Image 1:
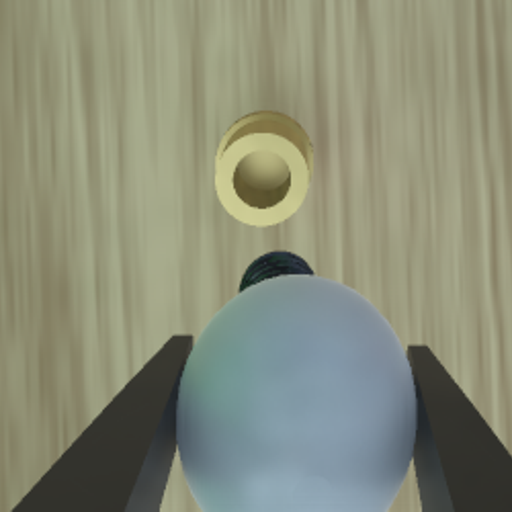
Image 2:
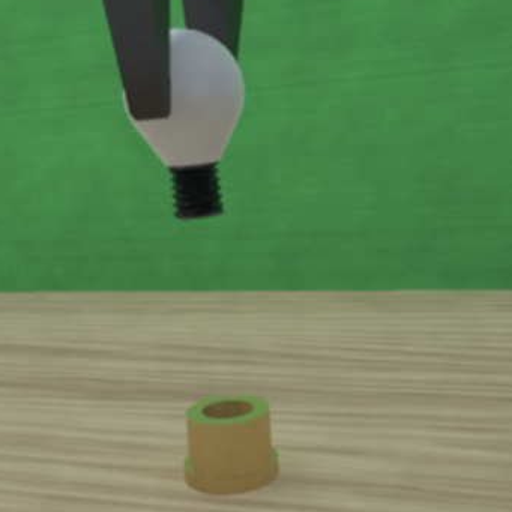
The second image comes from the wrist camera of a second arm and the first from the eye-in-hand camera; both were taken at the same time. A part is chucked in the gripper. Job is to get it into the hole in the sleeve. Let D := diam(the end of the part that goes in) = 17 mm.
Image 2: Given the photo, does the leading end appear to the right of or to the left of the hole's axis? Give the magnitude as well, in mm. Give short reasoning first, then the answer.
Leading end at (199, 215), hole at (227, 409)
Gap along the axis ≈ 67.9 mm
Pushed straight in, it lands at (214, 416)
Its miss has a component of 14.2 px to the left
Scale that way ≈ 2.94 px/mm
Offset = 14.2 / 2.94 = 4.8 mm
So: 4.8 mm left

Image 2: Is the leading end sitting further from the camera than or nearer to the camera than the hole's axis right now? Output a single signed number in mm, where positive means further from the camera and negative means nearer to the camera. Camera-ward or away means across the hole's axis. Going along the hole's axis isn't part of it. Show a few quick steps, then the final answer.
Image 2: leading end at (199, 215), hole at (227, 409)
Image 1: leading end at (277, 288), hole at (262, 179)
Let g be the gap along the axis, d the offset away from image 2's camera, and s the offset to the right in image 2
s ≈ -4.8 mm
In image 2 it looks 62.0 mm out along the axis: 0.94 g + 0.34 d = 62.0
In image 1 it looks 7.3 mm across the axis (right is positive): -0.82 d - 0.57 s = 7.3
Solving: g = 68.0 mm, d = -5.6 mm
So: -5.6

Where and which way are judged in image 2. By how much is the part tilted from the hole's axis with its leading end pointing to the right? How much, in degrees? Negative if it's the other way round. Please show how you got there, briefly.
Leading end at (199, 215)
50 mm back along its center line: (179, 55)
If it were straight, that would be at (188, 57)
The difference has a component of 8.6 px to the left
At about 3.23 px/mm, that's 8.6 / 3.23 = 2.7 mm
Its rear end leans asin(2.7 / 50) = 3° that way, so its leading end points to the right
So: 3

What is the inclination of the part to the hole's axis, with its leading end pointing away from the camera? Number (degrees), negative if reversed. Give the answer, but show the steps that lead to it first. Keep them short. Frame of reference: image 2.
If it were straight, the part would be seen about 87° from end-on
It's seen about 82° from end-on
Its rear end leans 87 - 82 = 5° nearer to the camera, so its leading end points further from the camera
So: 5
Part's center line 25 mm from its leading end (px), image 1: (288, 355)
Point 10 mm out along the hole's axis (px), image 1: (260, 189)
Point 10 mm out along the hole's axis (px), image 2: (225, 381)
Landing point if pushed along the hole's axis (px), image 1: (284, 185)
